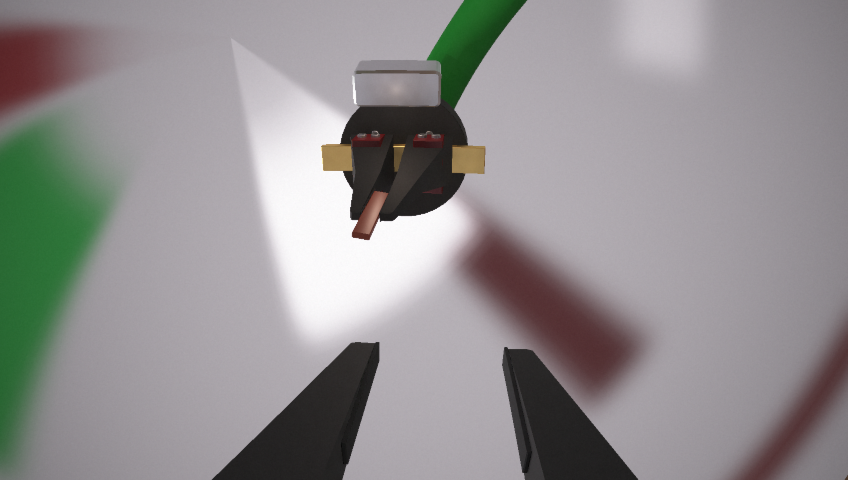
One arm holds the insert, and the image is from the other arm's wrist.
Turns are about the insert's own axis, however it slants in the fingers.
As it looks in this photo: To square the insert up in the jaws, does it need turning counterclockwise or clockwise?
counterclockwise
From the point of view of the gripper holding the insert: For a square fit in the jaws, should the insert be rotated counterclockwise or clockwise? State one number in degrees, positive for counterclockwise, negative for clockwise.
-8.8
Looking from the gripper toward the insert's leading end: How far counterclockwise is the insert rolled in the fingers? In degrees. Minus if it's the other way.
8.8
